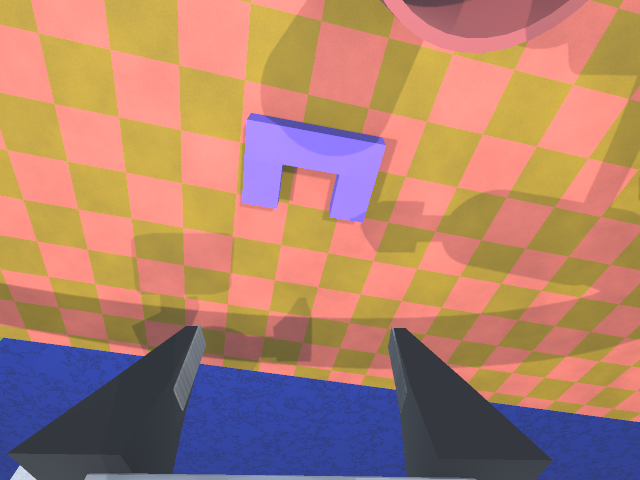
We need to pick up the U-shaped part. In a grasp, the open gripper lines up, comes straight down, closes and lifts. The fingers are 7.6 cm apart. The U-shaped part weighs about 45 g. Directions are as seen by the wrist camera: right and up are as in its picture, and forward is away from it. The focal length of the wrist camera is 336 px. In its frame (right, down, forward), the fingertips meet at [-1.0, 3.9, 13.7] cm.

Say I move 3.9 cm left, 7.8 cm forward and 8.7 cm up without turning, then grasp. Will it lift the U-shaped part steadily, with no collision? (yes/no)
no

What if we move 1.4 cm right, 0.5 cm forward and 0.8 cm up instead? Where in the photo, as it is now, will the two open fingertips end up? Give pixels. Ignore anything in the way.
[240, 311] and [420, 313]

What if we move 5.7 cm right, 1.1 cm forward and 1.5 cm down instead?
[342, 361] and [514, 363]
